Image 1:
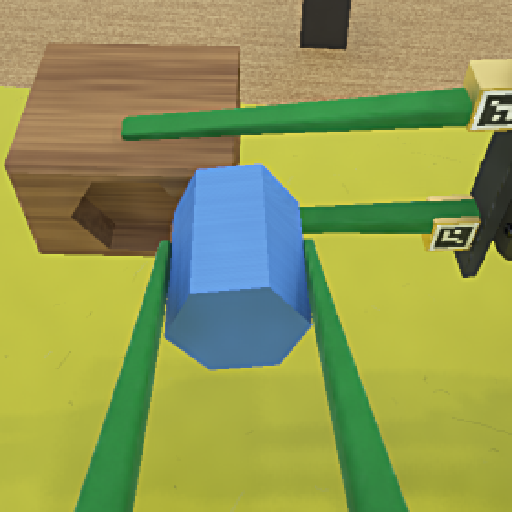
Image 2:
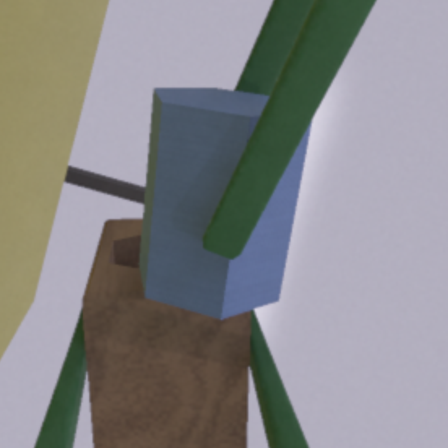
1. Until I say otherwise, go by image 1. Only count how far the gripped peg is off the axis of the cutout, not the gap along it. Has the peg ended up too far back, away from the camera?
No
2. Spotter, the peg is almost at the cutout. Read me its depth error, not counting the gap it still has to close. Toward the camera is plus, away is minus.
+14.6 mm
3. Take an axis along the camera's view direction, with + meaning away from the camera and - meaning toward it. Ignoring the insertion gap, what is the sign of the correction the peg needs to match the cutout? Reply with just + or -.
+
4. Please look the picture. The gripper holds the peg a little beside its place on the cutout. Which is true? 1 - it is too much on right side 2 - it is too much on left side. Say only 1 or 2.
1
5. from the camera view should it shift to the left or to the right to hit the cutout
to the left
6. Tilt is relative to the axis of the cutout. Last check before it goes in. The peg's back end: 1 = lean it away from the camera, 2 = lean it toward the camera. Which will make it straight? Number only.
1
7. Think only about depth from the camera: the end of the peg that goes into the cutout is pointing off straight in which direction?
Away from the camera
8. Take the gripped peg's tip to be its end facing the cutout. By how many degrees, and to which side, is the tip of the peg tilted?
2° to the left
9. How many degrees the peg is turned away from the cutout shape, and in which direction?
6° counterclockwise
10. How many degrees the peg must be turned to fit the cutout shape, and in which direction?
6° clockwise
